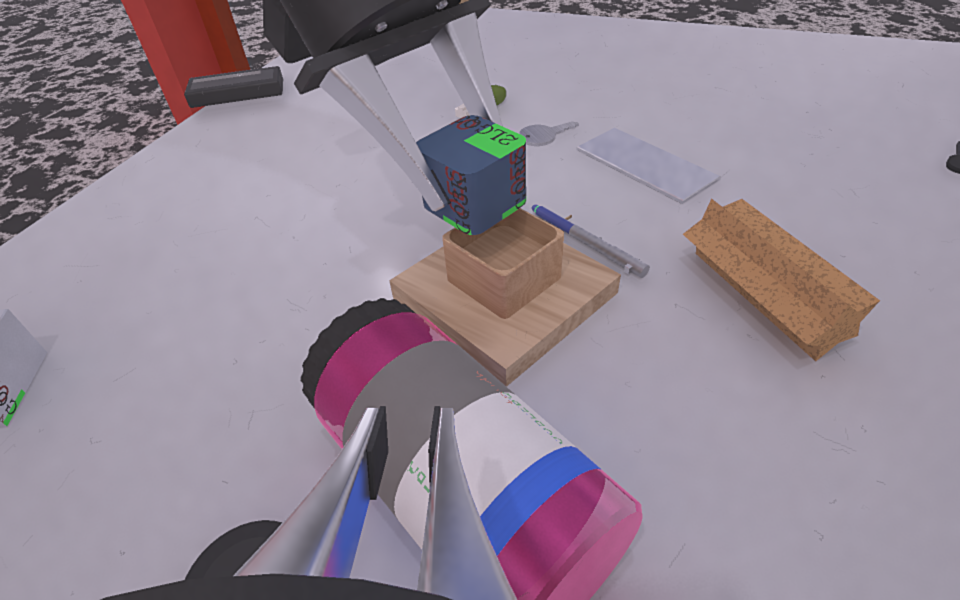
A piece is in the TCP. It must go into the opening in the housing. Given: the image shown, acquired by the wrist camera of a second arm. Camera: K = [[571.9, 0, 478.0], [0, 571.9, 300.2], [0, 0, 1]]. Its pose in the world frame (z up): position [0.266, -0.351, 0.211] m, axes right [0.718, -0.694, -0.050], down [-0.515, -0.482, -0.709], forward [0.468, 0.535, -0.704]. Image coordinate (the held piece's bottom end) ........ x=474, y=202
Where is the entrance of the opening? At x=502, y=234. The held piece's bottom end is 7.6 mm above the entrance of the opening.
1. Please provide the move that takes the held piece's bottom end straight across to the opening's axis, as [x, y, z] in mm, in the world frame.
[-2.1, -21.6, 0.0]

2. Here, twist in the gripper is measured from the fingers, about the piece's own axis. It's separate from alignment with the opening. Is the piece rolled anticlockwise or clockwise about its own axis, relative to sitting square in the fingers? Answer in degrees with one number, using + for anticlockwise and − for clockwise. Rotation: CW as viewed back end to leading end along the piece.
0.0

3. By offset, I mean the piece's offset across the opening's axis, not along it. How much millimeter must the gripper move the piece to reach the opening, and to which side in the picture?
13.3 mm to the right

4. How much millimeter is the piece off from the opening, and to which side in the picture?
13.3 mm to the left

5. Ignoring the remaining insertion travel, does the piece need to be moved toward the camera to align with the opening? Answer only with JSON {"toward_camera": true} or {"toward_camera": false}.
{"toward_camera": true}

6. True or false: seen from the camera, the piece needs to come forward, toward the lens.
True

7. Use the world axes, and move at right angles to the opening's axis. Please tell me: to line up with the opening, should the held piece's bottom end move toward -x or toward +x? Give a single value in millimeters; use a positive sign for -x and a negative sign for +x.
2.1

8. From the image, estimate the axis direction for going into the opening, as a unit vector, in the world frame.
[0.00, 0.00, -1.00]

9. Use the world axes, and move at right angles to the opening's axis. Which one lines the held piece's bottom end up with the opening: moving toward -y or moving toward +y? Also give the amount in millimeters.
-y, 21.6 mm

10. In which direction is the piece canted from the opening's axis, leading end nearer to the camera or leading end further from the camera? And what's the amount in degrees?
further, 0.8 deg
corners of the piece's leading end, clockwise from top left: x=418, y=204, x=475, y=170, x=531, y=200, x=473, y=238
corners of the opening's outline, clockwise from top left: x=443, y=236, x=502, y=199, x=563, y=232, x=503, y=274
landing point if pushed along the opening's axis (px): x=475, y=214
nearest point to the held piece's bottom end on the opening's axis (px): x=502, y=221
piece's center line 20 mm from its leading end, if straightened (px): x=472, y=167
